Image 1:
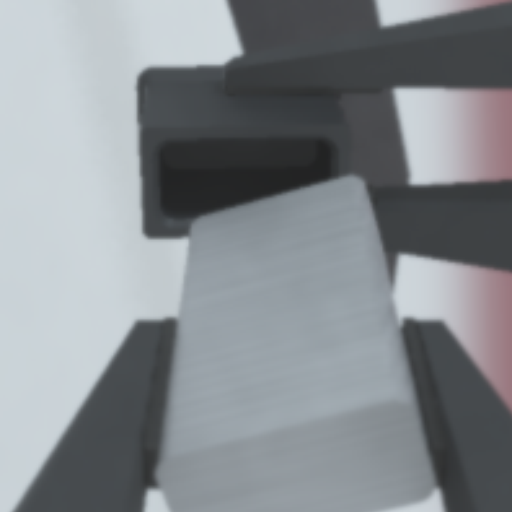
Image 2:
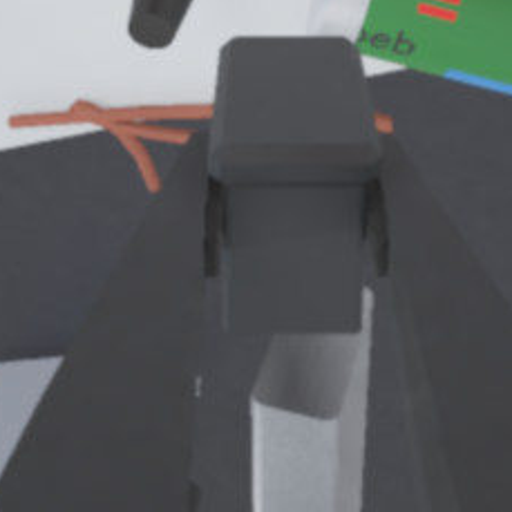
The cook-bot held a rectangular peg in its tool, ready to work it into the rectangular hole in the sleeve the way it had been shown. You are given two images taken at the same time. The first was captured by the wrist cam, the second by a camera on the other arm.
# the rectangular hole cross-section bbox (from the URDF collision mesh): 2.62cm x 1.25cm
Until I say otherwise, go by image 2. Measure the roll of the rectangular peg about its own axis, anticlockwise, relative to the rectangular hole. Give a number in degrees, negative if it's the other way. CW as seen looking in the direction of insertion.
16.9
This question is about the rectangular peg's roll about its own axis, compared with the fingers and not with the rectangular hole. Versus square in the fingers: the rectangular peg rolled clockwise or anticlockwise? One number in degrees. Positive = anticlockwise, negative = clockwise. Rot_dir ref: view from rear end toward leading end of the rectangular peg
16.9
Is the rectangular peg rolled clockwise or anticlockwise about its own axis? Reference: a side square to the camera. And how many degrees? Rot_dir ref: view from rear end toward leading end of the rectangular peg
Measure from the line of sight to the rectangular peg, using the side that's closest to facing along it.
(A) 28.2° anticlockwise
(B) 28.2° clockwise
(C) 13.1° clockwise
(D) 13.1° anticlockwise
D
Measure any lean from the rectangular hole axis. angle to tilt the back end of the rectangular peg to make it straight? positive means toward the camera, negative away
+3.5°
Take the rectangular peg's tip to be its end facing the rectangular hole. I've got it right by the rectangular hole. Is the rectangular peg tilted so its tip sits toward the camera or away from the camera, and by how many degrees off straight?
Tip toward the camera, 3.5°
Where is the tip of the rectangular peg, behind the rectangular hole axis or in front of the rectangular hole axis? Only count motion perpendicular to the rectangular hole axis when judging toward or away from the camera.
in front
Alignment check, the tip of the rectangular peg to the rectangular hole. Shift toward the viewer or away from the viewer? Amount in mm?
5.0 mm away
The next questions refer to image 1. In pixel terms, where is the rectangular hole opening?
[246, 182]
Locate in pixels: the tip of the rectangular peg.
[285, 233]
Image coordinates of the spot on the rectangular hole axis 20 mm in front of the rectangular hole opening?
[252, 240]
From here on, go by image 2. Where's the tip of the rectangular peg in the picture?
[315, 341]
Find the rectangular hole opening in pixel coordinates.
[290, 257]
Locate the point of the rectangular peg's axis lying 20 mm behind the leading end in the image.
[313, 440]
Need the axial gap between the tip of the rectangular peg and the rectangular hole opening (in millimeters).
10.6
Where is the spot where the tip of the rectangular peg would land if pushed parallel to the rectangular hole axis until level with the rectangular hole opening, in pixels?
[317, 280]
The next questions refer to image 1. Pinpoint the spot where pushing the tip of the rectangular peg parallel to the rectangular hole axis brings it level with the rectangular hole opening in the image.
[280, 203]
